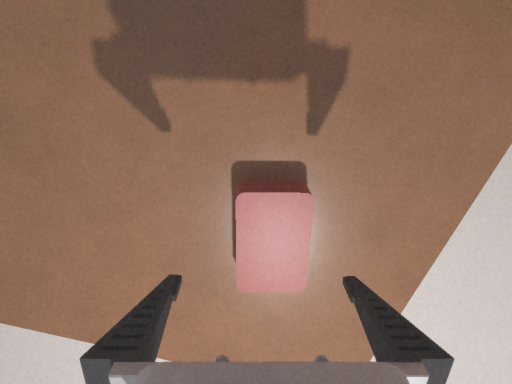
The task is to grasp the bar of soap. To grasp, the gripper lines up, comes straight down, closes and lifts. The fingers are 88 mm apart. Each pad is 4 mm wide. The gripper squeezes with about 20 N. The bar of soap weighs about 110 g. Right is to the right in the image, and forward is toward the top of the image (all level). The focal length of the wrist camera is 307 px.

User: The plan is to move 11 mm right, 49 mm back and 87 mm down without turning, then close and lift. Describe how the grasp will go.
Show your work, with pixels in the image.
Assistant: Open fingertips: [219, 261] and [320, 262]
Their height above the table: 8 mm
Way in: clear.
The fingers overlap it by 18 mm from their tips.
Width at the pads: 57 mm
Once gripped, the pads press on it head-on.
Weight: about 110 g
Center of mass: [272, 237], 27 mm horizontally from the middle of where it's gripped
The pads can hold that.
Answer: It's held firmly, and lifts cleanly.
